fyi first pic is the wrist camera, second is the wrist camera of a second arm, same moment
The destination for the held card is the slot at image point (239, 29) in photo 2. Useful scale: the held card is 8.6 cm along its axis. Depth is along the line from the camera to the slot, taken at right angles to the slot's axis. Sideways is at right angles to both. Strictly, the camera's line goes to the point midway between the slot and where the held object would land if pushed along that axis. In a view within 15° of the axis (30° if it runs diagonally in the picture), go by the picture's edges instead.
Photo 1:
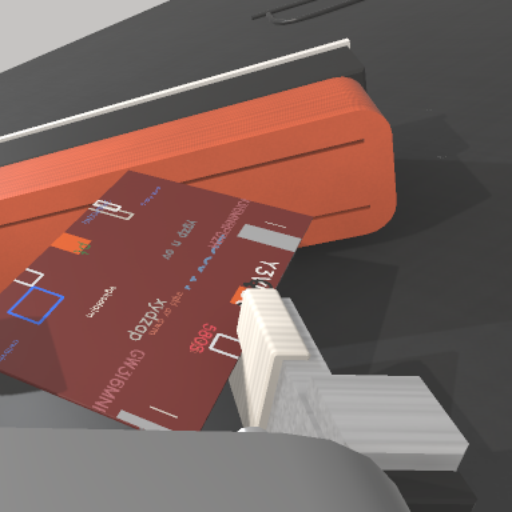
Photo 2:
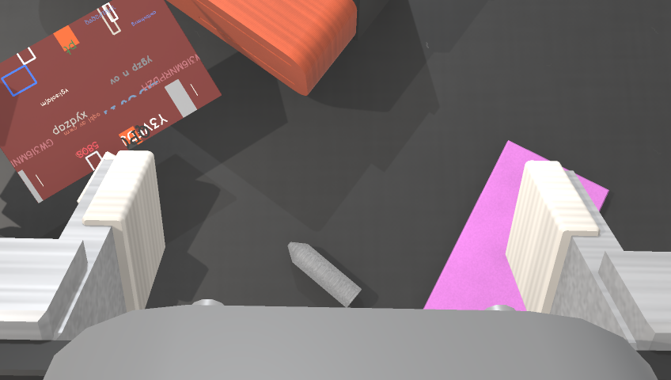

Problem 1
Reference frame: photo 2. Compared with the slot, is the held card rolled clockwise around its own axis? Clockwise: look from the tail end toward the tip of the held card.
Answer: Yes
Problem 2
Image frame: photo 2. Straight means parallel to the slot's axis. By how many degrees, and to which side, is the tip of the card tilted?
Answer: 19° to the right
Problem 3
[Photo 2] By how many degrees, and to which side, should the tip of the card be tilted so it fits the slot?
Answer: 19° to the left
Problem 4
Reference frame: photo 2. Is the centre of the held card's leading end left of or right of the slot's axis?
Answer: Left
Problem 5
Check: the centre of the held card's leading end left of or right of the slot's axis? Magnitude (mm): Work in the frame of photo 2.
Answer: 13.8 mm left
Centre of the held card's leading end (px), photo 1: [216, 193]
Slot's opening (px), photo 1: [265, 164]
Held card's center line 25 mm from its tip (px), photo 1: [181, 237]
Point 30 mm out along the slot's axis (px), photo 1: [274, 207]
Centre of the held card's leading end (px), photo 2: [187, 37]
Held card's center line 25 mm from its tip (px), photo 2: [133, 68]
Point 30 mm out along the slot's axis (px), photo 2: [193, 84]
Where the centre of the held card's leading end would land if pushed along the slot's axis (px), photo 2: [211, 8]
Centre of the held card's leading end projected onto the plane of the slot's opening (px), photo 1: [215, 171]
